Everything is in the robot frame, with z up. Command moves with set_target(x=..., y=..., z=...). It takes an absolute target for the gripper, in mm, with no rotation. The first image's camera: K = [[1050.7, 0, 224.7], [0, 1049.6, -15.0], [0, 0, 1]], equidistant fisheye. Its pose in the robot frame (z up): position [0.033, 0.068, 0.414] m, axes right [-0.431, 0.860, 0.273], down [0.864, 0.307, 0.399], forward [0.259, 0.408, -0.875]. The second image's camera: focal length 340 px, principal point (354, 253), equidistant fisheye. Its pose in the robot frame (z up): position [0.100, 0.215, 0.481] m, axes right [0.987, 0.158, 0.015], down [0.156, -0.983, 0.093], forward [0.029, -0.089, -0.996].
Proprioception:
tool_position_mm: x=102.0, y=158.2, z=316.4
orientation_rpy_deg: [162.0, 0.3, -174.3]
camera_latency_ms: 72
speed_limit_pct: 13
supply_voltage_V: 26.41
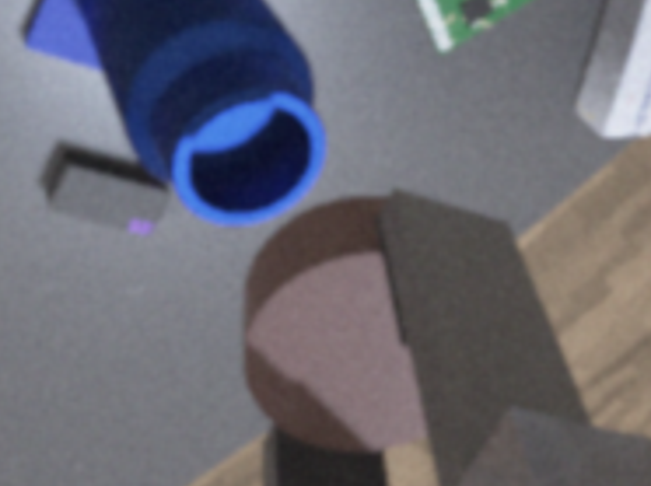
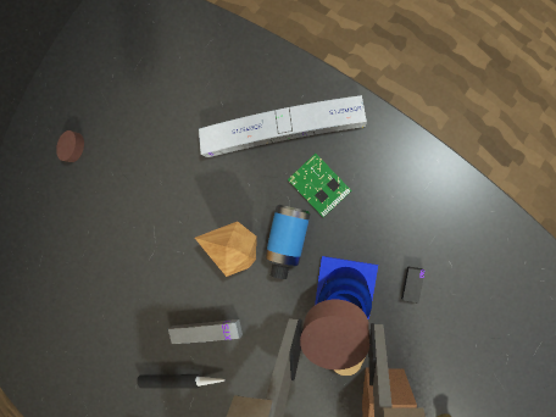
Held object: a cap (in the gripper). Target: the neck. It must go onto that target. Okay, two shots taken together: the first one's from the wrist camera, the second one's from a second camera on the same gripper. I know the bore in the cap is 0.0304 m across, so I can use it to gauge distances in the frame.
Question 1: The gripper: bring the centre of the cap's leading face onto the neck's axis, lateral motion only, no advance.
set_target(x=106.0, y=156.0, z=316.4)
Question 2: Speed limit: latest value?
13%
